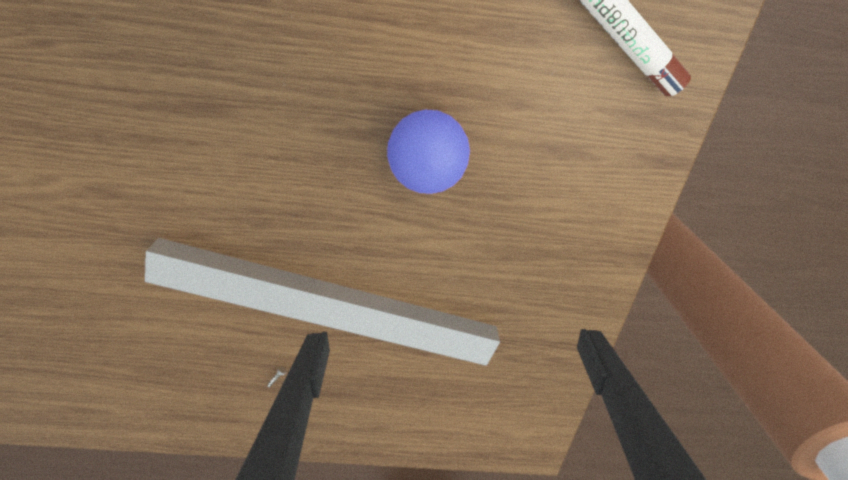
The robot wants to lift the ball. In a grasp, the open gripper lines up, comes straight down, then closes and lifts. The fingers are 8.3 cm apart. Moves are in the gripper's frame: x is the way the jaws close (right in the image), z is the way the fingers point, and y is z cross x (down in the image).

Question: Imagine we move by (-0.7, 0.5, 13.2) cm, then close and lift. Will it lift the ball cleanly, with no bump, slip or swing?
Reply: No

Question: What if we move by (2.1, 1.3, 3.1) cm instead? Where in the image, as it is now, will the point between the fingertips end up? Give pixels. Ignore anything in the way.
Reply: (498, 310)

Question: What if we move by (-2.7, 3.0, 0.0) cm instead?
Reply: (378, 401)
